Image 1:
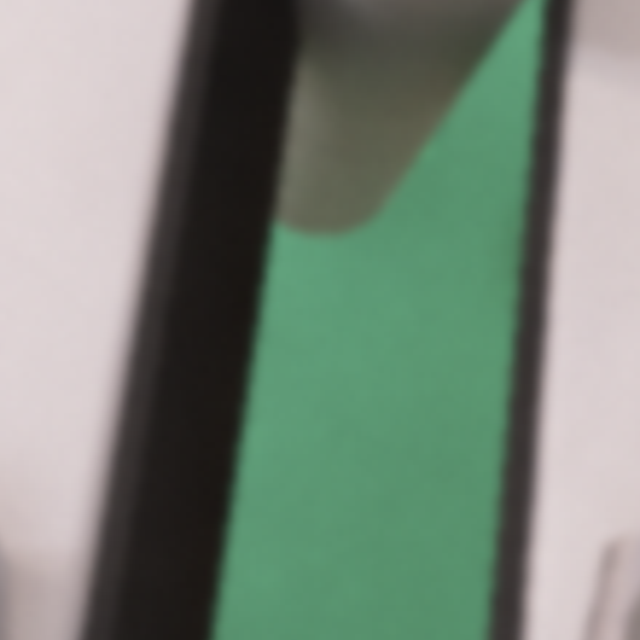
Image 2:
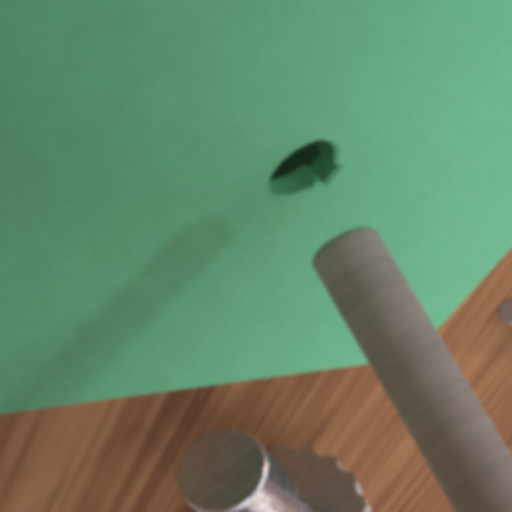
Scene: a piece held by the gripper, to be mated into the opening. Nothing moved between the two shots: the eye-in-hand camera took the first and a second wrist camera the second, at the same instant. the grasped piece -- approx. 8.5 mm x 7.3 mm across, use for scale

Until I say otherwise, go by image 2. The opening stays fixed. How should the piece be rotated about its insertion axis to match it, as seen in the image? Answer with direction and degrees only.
clockwise 4 degrees
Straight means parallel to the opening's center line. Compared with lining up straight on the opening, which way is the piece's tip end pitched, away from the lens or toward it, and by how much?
Toward the lens, 6°
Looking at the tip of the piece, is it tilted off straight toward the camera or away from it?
Toward
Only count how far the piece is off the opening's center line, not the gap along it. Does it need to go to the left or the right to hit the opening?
right
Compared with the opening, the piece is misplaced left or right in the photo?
Left
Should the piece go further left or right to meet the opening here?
right
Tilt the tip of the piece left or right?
Left
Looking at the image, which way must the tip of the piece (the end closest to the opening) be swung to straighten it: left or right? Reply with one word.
left
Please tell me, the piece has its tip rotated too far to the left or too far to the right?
Too far to the right.
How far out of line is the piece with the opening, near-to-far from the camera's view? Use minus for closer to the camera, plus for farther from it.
-4.4 mm
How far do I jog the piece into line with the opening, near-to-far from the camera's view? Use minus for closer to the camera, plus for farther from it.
+4.4 mm
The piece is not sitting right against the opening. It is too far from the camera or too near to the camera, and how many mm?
Too near to the camera, by 4.4 mm.
